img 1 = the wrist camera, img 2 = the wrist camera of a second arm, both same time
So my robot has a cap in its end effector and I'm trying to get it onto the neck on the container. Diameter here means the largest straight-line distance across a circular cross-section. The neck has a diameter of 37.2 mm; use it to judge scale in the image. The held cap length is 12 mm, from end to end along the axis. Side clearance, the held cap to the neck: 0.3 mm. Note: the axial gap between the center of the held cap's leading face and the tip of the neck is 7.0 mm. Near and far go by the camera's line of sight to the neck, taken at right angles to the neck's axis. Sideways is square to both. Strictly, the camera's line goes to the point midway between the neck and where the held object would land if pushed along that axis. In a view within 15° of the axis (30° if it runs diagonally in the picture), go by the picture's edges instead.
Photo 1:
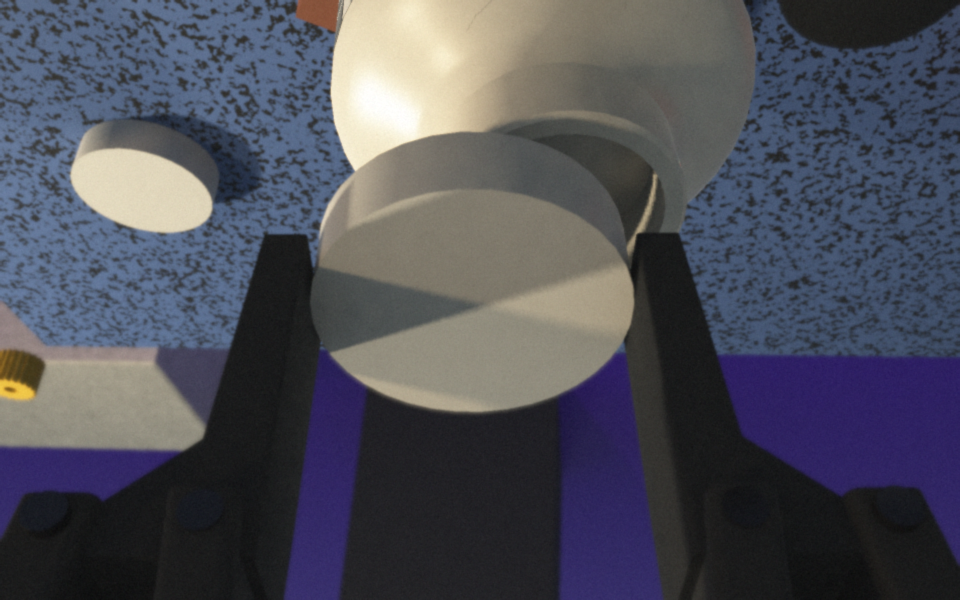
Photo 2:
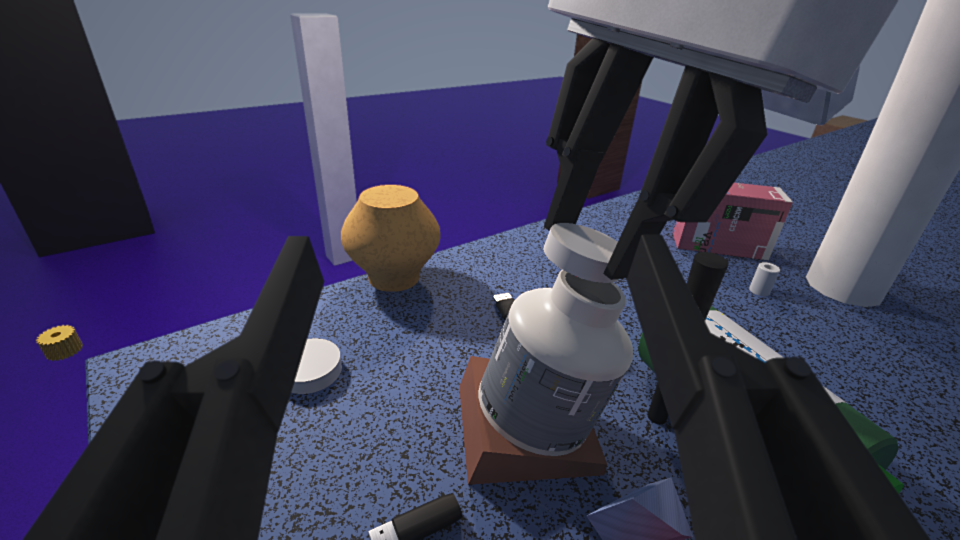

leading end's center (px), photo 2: (581, 261)
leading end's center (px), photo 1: (472, 253)
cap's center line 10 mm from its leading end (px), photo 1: (472, 305)
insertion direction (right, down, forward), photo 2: [-0.29, 0.83, 0.48]
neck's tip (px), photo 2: (592, 286)
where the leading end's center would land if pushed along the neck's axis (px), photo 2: (576, 271)
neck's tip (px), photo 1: (561, 218)
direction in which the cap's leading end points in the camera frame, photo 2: [-0.27, 0.85, 0.46]
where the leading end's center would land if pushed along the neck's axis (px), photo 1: (470, 221)
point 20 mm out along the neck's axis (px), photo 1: (576, 319)
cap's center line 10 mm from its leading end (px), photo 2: (588, 244)
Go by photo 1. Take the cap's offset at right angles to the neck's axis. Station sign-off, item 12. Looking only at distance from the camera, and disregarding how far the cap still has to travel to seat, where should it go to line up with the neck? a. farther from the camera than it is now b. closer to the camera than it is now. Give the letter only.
a
